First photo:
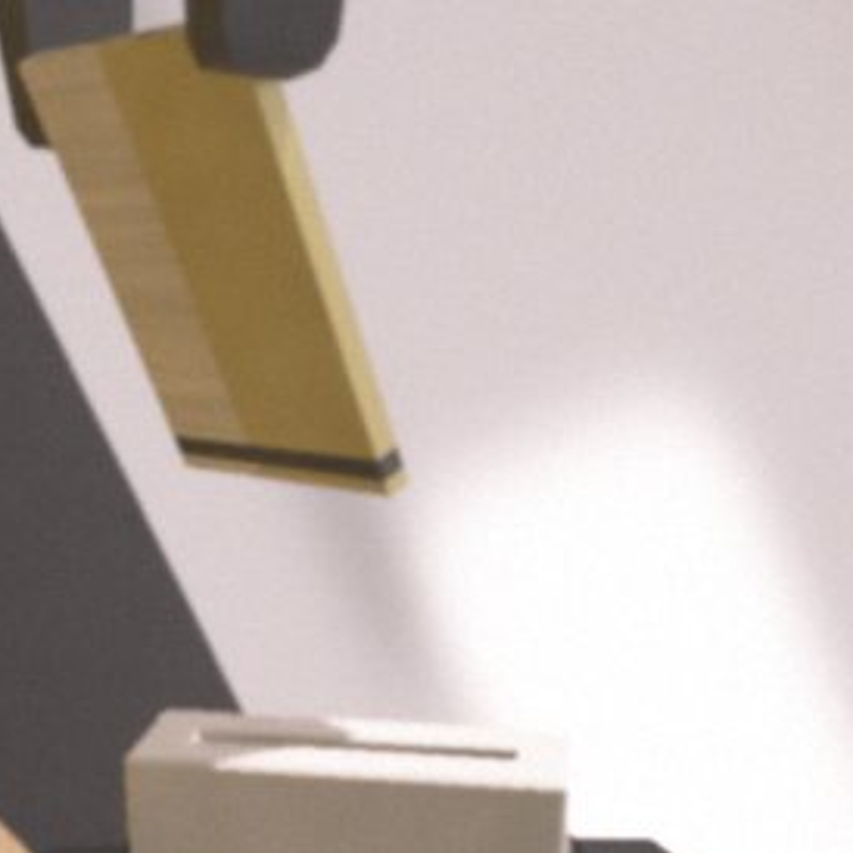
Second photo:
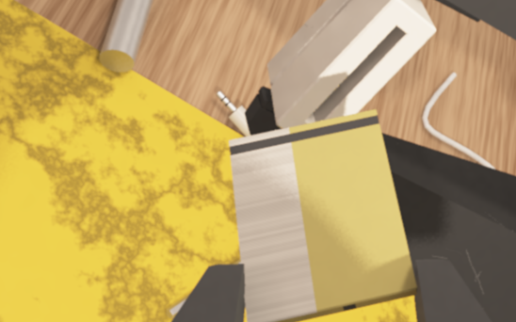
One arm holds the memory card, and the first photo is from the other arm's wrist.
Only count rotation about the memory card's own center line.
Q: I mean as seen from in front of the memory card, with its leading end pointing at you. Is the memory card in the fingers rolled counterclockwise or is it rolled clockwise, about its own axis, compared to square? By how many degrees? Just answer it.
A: Clockwise, 7.9 deg

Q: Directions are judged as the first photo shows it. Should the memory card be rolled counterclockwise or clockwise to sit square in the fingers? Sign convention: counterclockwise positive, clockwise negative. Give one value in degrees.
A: -7.9
